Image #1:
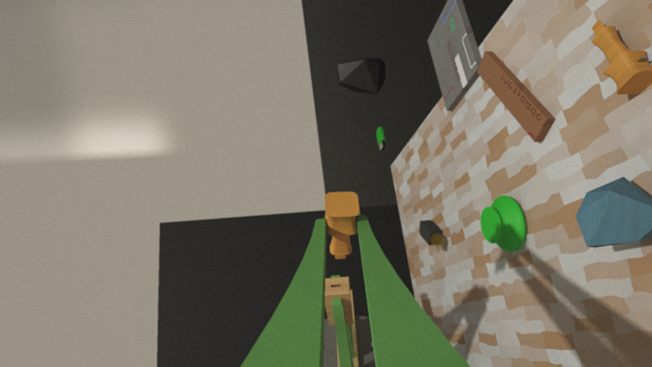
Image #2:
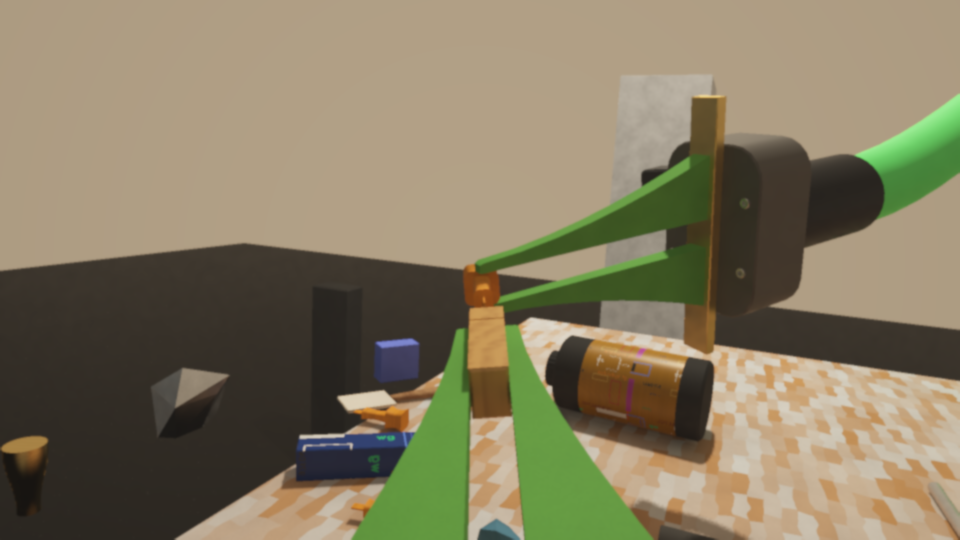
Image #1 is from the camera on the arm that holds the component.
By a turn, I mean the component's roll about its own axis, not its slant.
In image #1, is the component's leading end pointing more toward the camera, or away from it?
away
